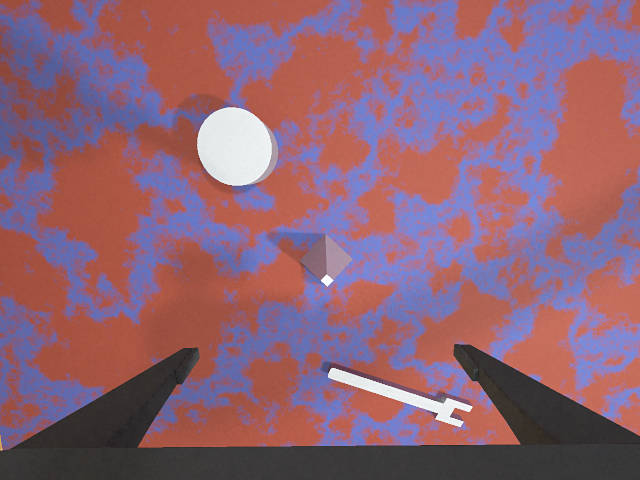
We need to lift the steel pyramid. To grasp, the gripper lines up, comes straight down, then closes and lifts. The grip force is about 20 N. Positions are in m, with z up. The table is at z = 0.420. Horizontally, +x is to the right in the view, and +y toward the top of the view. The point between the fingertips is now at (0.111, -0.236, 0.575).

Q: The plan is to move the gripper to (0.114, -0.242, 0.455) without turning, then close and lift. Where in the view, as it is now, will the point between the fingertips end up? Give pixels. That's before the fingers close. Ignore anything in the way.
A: (327, 266)

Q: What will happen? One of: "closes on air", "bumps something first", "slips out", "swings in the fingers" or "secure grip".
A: slips out

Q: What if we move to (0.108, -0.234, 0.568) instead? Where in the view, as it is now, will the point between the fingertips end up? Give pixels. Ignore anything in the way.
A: (316, 335)

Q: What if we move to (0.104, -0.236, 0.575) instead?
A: (308, 350)
